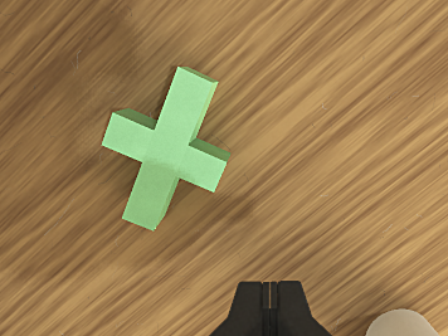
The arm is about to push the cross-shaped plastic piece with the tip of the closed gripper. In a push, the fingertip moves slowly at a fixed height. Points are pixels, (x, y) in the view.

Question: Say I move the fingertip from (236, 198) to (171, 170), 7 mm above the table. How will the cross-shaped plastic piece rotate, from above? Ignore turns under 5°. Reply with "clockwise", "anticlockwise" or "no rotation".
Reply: clockwise
